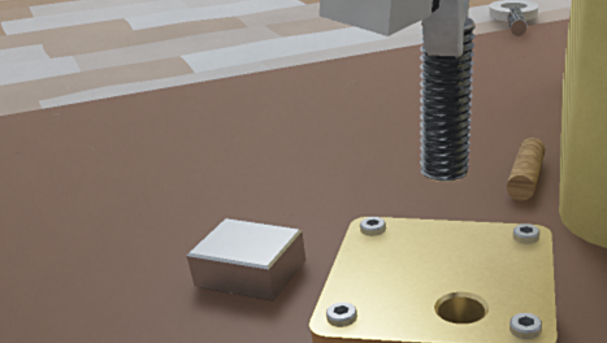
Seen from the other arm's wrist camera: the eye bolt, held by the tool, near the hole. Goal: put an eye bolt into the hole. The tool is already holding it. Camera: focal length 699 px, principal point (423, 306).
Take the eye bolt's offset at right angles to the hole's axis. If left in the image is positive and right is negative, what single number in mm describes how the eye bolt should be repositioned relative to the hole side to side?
-3 mm

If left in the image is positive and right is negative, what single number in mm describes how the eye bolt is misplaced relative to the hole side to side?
+3 mm

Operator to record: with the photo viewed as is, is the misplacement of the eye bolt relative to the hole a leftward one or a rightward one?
Leftward
